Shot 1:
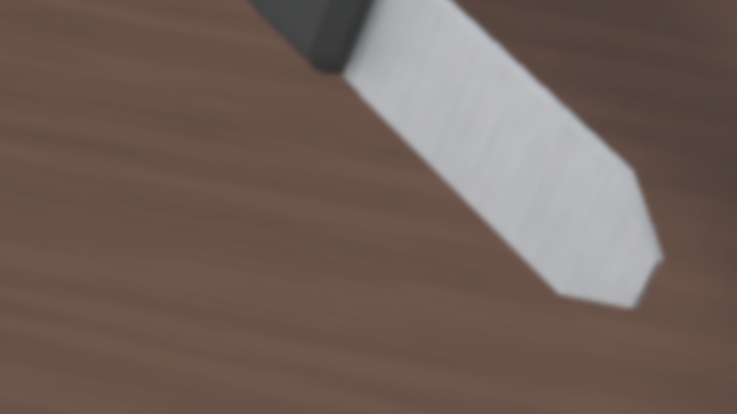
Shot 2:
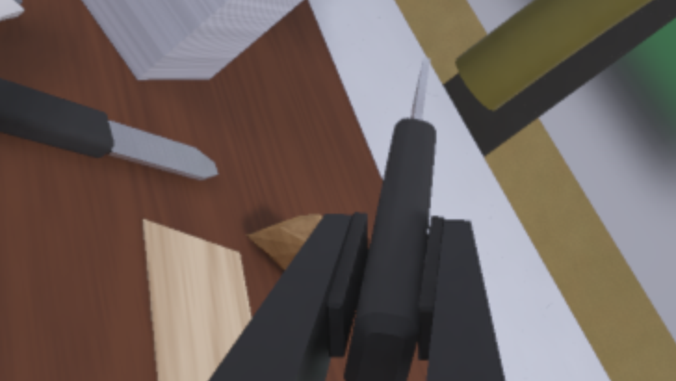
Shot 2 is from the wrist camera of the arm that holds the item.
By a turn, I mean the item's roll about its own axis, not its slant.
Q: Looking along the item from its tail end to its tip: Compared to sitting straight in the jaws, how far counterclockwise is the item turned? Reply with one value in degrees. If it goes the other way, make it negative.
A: -11
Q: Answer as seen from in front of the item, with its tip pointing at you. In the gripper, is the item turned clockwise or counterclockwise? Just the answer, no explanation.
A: counterclockwise
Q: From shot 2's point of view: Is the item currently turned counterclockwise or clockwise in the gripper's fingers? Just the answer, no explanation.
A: clockwise
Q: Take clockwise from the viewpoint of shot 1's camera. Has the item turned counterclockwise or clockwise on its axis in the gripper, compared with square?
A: counterclockwise
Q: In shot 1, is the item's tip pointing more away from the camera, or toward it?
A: toward
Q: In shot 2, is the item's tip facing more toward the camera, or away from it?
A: away
